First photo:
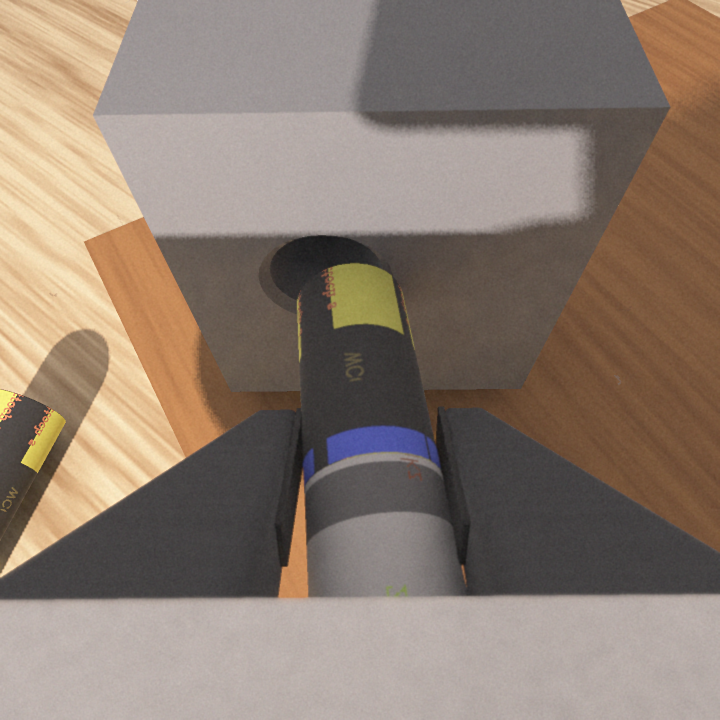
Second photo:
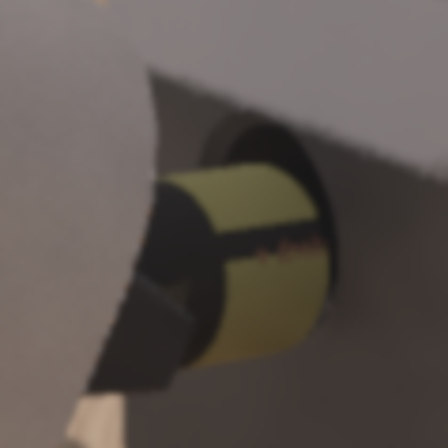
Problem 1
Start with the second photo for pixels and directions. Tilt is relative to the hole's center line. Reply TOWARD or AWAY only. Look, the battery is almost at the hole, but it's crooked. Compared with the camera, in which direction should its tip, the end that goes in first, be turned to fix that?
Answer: TOWARD
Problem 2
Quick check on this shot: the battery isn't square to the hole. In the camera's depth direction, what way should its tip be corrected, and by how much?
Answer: Toward the camera, 9°
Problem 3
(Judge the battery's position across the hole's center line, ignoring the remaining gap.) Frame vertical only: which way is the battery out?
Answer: Toward the bottom
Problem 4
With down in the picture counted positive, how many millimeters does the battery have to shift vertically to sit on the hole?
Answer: -4 mm
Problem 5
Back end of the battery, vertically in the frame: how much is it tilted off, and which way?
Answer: 6°, up
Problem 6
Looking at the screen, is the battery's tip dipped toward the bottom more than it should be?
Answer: Yes
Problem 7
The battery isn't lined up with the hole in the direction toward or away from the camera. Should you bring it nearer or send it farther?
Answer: Farther
